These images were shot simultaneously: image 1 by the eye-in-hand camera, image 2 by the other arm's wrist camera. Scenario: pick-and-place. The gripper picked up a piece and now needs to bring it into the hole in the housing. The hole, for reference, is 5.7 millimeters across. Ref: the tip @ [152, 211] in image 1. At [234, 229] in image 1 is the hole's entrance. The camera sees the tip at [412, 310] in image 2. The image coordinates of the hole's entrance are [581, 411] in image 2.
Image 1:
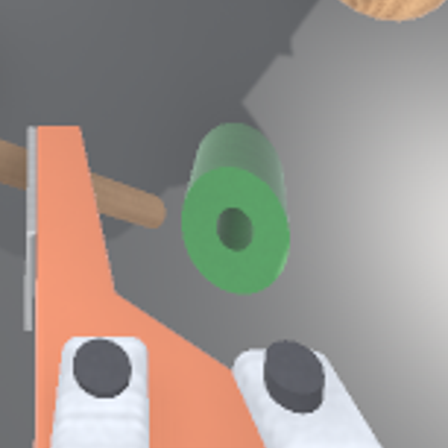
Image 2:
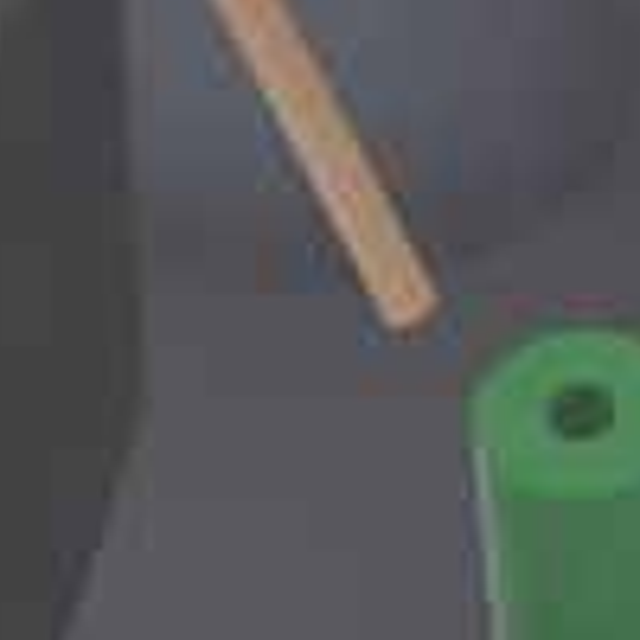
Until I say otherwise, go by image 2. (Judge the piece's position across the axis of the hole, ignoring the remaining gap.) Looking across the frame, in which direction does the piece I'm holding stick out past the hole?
To the left.

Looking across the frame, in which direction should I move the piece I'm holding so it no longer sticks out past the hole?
To the right.
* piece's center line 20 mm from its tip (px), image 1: [88, 190]
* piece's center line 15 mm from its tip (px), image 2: [323, 143]
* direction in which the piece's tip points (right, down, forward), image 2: [0.39, 0.84, 0.37]
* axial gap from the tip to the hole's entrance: 9.3 mm
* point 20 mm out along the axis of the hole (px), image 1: [230, 280]

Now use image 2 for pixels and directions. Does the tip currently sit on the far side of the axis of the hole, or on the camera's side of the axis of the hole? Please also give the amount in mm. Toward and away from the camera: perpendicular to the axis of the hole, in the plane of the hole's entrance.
3.5 mm to the far side

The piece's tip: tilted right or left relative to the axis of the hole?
right

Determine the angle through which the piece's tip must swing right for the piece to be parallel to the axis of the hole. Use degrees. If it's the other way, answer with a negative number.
-19

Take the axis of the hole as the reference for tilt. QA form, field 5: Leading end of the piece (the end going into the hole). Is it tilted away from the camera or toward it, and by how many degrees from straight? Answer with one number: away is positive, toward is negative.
-20°

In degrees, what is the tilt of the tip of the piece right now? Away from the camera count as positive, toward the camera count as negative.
-20°
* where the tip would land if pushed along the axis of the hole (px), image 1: [159, 193]
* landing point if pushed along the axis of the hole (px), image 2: [422, 394]
